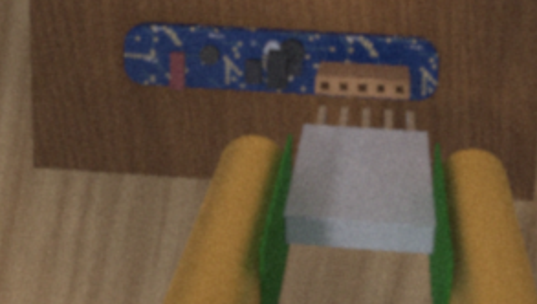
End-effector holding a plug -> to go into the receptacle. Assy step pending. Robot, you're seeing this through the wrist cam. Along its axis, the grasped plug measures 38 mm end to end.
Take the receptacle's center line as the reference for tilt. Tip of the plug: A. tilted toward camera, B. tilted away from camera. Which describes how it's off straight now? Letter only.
A

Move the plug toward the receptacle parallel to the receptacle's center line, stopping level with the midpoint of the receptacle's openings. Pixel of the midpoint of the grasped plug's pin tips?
[369, 74]

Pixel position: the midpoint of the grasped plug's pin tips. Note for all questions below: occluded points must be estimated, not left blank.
[366, 111]

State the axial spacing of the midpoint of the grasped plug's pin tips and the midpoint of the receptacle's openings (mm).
23.3 mm

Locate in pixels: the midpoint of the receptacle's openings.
[362, 88]

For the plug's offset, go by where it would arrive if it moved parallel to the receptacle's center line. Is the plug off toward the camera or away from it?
toward

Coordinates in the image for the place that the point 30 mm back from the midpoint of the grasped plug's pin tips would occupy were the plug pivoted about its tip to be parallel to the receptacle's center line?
[361, 179]

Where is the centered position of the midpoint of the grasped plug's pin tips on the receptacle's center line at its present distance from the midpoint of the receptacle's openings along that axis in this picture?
[358, 126]

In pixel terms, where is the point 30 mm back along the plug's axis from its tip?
[360, 202]

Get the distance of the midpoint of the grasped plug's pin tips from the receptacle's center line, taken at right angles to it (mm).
4.2 mm
